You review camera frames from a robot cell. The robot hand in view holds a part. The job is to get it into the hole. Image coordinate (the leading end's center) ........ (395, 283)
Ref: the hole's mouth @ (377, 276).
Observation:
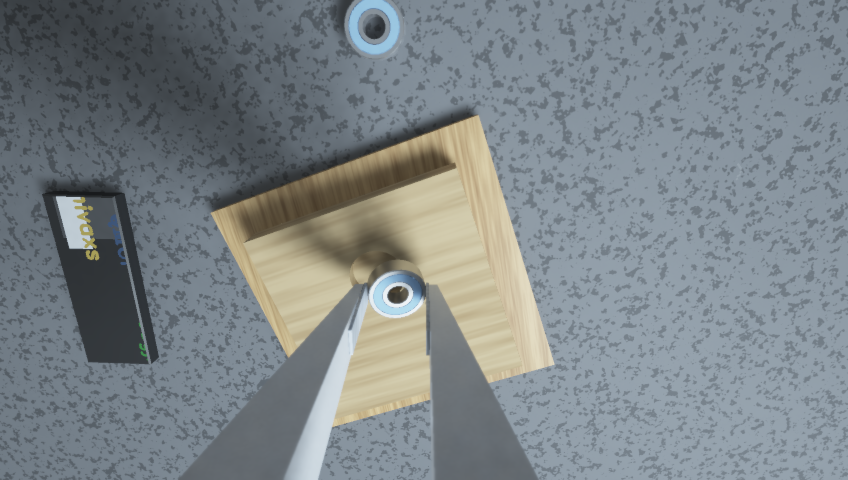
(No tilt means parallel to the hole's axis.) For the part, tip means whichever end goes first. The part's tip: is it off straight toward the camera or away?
Toward, by 6.3°.
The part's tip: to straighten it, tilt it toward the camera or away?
Away, by 6.3°.
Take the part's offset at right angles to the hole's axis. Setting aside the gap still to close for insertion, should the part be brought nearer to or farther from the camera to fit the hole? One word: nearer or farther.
farther
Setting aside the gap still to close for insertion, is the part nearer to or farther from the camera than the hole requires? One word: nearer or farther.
nearer
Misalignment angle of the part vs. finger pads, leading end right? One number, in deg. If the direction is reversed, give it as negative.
-10.8
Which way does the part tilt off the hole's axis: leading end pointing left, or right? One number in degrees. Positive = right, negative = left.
-13.7
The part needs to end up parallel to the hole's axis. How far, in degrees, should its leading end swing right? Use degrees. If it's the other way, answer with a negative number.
13.7
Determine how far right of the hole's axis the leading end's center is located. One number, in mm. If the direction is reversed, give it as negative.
7
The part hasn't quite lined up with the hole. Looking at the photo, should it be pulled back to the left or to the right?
It should be pulled back to the left.
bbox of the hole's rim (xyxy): [349, 250, 404, 301]
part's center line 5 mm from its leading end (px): (397, 292)
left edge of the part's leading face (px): (367, 281)
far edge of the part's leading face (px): (388, 306)
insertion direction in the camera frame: [0.02, -0.33, 0.94]
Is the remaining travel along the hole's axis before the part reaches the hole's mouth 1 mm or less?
no
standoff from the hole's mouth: 7 mm
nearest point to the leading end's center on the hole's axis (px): (374, 285)
